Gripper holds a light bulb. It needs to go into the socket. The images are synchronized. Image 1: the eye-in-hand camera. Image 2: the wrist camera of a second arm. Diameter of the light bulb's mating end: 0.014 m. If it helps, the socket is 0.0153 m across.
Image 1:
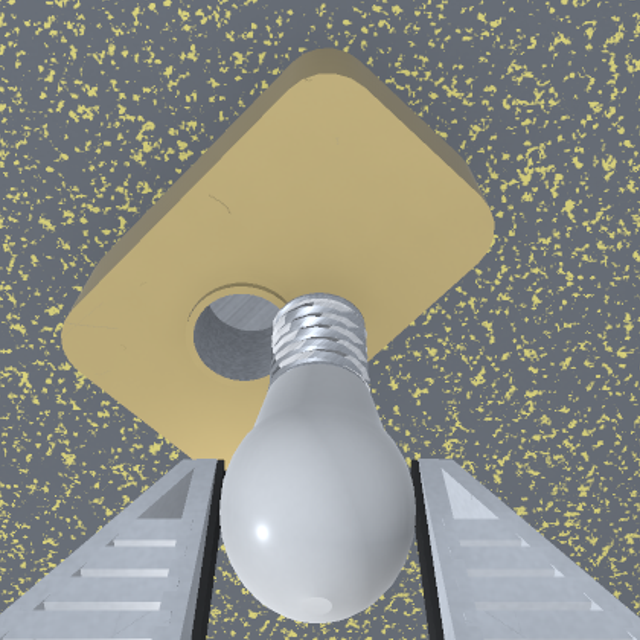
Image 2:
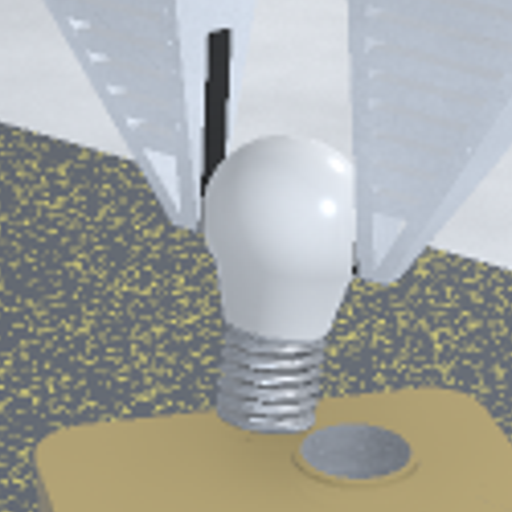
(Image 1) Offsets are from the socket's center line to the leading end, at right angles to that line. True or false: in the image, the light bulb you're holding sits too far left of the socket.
False
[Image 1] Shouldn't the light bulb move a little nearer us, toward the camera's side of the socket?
No
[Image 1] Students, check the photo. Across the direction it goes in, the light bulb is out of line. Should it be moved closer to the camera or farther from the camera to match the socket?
Farther
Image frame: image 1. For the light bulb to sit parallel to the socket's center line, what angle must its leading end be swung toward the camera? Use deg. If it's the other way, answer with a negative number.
-12
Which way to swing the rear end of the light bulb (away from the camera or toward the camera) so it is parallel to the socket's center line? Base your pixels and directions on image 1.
Toward
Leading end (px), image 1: (319, 325)
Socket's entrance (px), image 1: (242, 338)
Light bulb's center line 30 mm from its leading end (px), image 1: (317, 516)
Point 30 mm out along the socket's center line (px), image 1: (218, 483)
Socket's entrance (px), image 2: (356, 450)
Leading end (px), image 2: (265, 418)
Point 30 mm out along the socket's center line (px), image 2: (362, 258)
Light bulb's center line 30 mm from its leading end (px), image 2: (290, 210)
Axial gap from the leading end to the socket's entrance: 3.8 mm
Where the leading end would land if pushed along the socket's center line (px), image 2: (265, 441)
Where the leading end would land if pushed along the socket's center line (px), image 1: (319, 312)
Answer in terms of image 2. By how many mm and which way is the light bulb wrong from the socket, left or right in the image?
12.6 mm left
